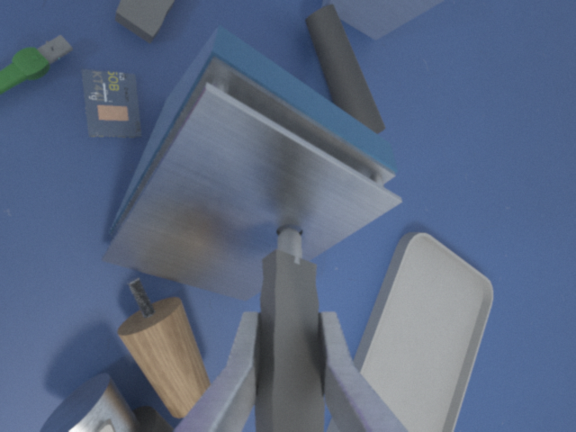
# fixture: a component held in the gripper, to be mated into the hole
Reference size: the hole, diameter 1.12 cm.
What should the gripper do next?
It's lined up and straight, so push it straight in.
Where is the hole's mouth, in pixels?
[289, 231]
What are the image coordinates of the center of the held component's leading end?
[289, 232]
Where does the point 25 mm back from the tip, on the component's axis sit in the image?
[289, 287]
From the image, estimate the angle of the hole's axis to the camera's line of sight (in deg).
55°
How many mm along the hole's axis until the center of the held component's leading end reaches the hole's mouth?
1 mm
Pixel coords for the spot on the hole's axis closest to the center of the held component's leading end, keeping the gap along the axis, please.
[289, 232]
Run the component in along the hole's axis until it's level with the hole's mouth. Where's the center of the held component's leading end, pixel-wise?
[289, 231]
